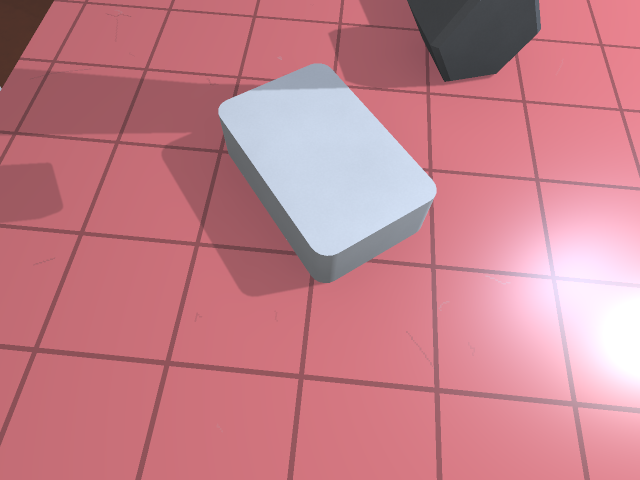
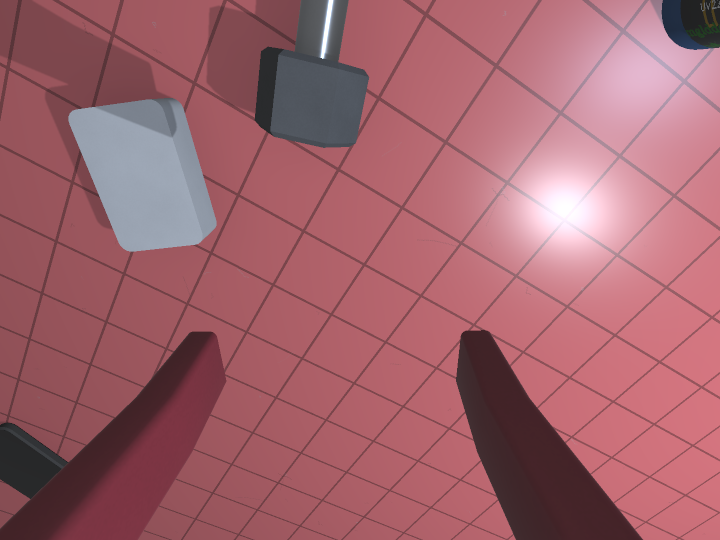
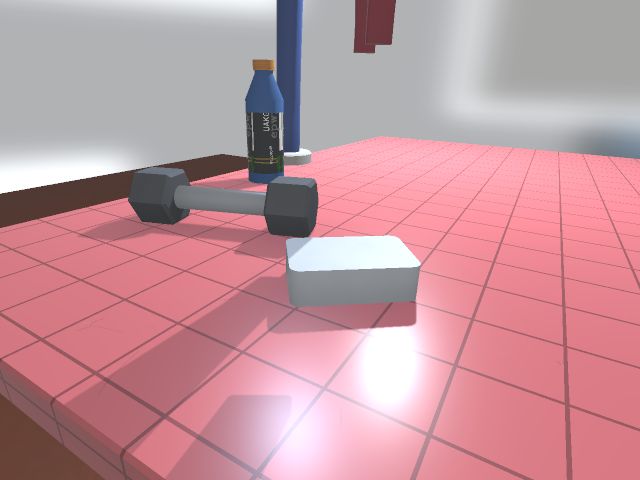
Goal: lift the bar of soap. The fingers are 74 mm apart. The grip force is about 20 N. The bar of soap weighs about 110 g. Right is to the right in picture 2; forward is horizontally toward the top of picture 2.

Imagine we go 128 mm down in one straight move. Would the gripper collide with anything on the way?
No
